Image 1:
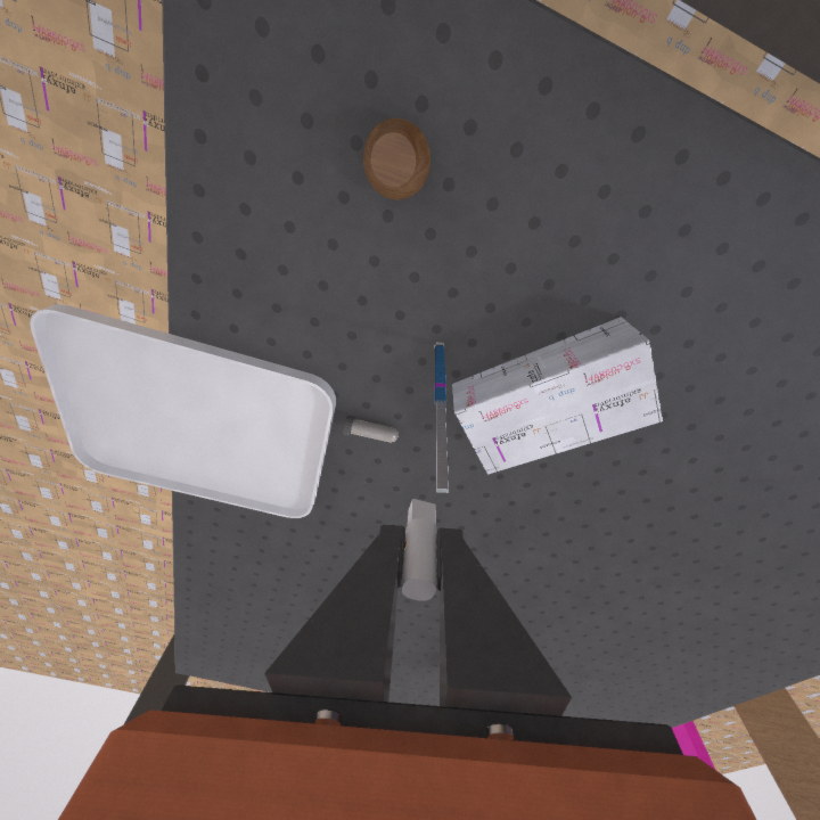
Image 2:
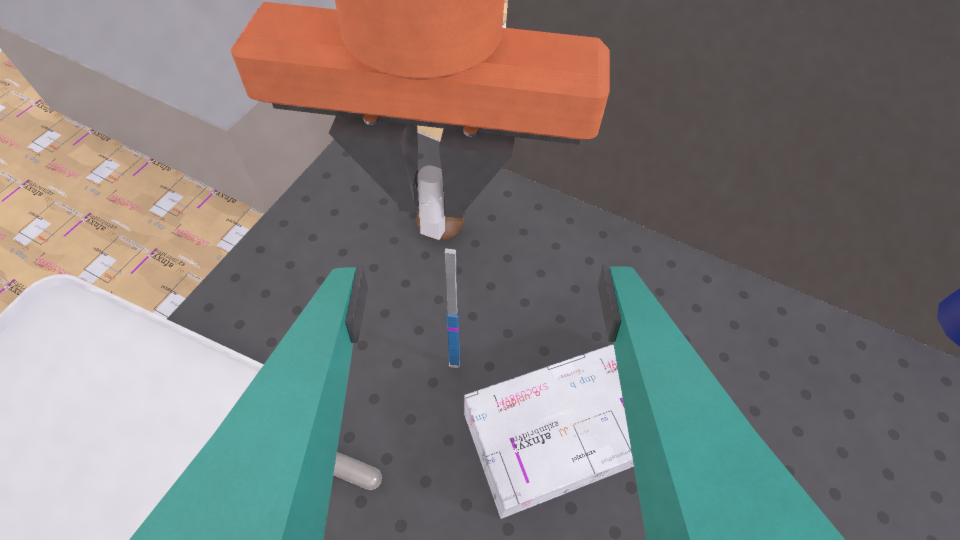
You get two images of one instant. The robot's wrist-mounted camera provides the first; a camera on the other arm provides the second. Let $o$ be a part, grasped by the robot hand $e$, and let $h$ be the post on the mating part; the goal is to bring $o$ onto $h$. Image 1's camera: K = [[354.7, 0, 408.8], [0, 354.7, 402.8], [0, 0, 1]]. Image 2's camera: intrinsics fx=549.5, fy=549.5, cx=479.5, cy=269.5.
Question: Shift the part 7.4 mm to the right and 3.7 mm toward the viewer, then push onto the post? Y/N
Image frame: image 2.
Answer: No. Tilt the part's tail end 7 deg toward the viewer, pivoting on its leading end. Twist it 15 deg anticlockwise, as seen from its tail end. Then make that move, and push it straight on.

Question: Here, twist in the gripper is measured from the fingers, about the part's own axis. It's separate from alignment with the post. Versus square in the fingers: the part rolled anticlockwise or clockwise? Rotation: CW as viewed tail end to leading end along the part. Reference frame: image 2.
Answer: clockwise
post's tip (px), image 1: x=442, y=490
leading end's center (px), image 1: x=422, y=507
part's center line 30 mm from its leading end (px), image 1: x=419, y=576
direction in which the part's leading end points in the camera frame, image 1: [0.06, -0.45, 0.89]
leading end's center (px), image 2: x=432, y=232
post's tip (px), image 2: x=450, y=251
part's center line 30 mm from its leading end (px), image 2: x=431, y=182
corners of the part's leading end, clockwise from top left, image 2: x=426, y=224, x=445, y=230, x=439, y=240, x=420, y=234
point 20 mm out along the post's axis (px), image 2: x=449, y=225
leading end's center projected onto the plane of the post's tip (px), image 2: x=433, y=245
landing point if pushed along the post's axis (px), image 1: x=422, y=486

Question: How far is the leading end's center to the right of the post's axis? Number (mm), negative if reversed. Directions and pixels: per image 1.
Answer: -8.0

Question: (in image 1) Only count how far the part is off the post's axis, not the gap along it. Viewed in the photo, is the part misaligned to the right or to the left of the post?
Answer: Left
